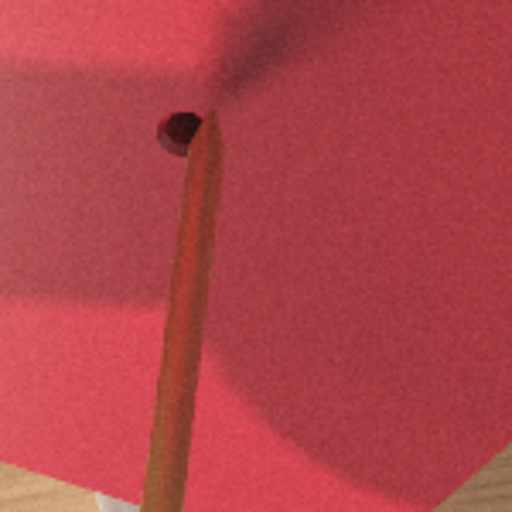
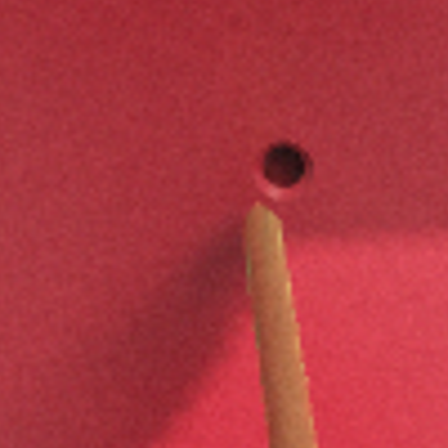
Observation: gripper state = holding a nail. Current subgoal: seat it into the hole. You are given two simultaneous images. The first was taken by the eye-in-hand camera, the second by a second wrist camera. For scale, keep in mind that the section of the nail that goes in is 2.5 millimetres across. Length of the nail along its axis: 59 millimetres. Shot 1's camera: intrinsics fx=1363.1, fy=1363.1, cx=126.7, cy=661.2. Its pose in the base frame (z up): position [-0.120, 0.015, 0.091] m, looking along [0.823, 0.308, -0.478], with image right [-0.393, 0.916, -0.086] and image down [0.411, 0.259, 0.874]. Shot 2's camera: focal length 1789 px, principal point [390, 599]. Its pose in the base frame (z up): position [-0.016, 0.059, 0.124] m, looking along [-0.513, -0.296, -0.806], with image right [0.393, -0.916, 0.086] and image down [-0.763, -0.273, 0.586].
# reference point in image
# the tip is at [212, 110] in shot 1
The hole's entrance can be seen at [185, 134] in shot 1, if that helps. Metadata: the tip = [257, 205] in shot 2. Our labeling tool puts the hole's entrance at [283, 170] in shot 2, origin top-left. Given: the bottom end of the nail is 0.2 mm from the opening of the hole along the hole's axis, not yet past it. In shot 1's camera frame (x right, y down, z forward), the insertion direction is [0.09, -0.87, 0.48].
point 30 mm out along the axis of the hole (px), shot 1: [152, 480]
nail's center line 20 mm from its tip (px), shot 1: [183, 335]
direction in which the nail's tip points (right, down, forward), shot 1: [0.12, -0.88, 0.46]
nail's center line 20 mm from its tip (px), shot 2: [277, 341]
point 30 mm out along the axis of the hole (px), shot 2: [305, 398]
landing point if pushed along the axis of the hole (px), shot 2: [257, 204]
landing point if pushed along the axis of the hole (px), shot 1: [212, 109]
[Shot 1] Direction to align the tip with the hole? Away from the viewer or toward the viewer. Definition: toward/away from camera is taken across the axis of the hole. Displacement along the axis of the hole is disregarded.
away
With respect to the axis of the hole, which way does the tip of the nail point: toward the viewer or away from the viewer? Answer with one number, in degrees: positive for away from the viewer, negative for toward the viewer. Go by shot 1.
-1.3
